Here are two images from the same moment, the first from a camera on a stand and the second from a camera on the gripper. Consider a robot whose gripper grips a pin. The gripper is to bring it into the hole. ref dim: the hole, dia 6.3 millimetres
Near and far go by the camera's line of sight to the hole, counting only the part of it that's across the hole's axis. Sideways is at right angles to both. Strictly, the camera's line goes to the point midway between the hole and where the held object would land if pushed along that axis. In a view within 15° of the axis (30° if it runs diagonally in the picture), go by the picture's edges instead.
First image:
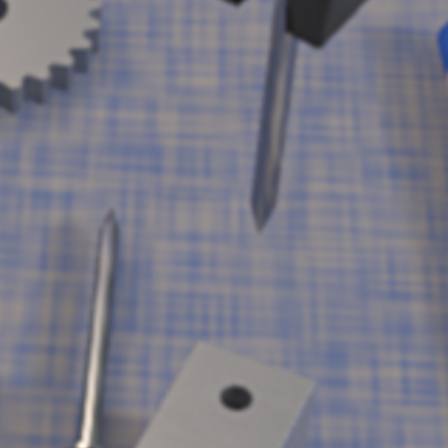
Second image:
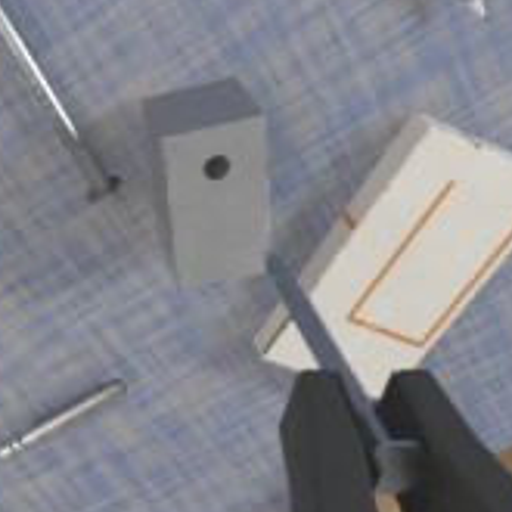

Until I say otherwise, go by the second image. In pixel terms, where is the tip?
(267,251)
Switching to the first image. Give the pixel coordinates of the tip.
(259,231)
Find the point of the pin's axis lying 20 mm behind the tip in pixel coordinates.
(270,143)
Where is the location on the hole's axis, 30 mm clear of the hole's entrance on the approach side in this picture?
(250,285)
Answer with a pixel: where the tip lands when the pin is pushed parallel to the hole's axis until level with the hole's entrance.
(237,396)
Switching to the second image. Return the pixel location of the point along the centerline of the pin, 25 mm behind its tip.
(304,315)
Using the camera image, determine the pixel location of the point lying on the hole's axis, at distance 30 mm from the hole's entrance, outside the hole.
(250,225)
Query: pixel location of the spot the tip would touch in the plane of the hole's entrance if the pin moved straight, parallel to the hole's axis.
(217,165)
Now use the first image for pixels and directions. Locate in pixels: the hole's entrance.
(236,398)
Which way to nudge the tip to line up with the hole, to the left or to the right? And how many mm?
0.3 mm left
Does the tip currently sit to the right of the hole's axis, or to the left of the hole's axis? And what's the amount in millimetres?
0.3 mm right
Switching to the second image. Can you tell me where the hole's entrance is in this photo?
(216,167)
